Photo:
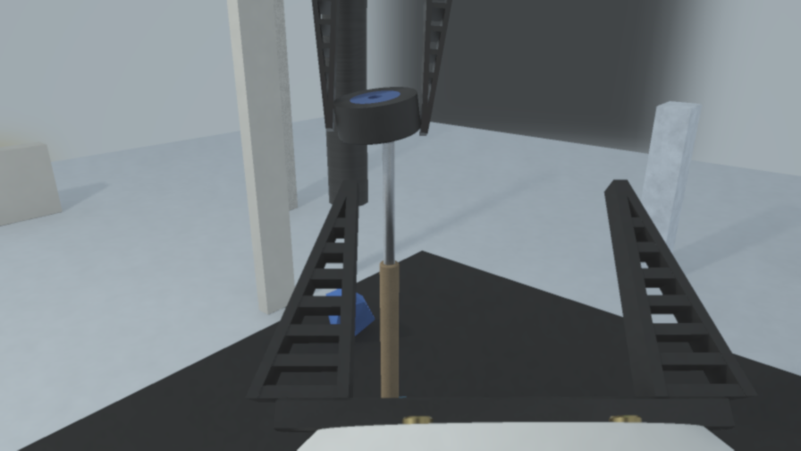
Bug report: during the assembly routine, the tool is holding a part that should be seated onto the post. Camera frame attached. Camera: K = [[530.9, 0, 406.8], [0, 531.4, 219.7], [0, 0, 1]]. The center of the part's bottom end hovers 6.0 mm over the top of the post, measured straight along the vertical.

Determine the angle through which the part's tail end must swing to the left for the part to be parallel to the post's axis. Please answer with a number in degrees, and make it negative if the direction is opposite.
-7

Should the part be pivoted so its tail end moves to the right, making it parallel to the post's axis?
yes

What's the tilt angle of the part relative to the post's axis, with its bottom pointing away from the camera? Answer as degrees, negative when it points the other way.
+5

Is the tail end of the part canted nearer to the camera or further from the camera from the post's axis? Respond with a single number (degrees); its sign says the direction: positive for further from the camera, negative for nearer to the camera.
-5

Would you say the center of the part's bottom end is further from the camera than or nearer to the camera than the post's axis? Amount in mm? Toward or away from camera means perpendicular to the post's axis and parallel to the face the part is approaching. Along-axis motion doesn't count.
Can't tell exactly from this view: probably between 11.0 mm nearer and 0.0 mm. A closer look or another angle would help.

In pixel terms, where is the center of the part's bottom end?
(380, 132)

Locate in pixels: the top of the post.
(388, 142)

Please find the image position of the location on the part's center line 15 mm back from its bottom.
(375, 102)

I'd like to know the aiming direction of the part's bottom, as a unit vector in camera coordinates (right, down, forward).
[0.12, 0.90, 0.43]

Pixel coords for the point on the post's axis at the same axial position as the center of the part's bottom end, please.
(388, 130)

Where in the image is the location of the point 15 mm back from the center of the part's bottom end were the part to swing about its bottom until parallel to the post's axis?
(379, 102)

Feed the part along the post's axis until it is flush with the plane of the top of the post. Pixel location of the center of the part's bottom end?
(380, 143)

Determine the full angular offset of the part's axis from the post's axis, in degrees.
9 degrees
